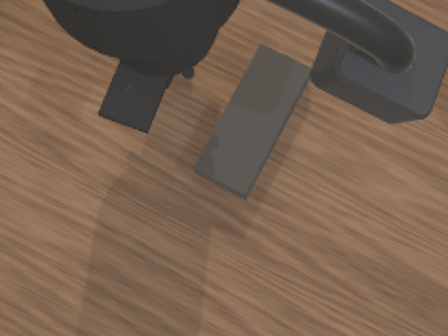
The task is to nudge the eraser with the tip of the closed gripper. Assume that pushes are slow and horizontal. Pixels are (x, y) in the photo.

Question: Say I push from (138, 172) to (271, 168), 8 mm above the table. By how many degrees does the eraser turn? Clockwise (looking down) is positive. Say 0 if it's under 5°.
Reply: -52
